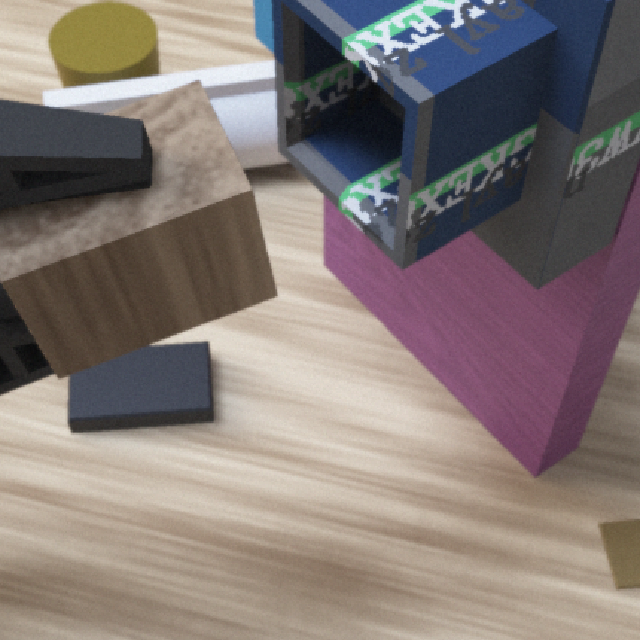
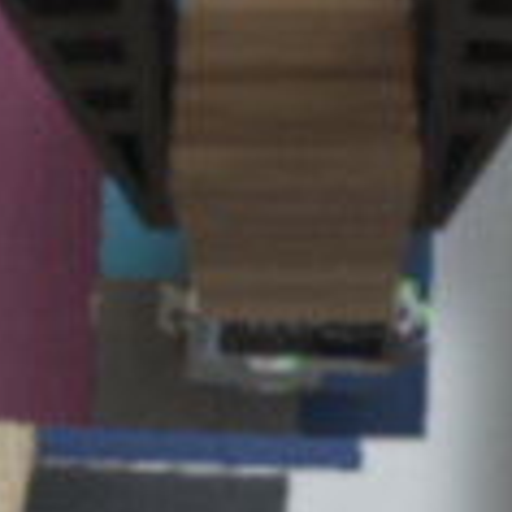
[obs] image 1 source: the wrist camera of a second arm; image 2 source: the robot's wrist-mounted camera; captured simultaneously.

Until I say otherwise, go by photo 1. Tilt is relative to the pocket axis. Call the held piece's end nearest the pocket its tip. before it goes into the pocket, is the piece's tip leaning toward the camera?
yes
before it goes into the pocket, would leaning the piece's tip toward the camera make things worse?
yes
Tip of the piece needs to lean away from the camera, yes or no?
Yes
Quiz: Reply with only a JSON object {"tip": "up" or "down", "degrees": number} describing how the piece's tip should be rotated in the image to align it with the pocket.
{"tip": "up", "degrees": 8}
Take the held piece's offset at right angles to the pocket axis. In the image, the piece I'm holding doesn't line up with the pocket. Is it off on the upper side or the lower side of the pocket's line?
lower
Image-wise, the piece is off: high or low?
Low
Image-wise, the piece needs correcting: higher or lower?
Higher
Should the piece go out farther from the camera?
No
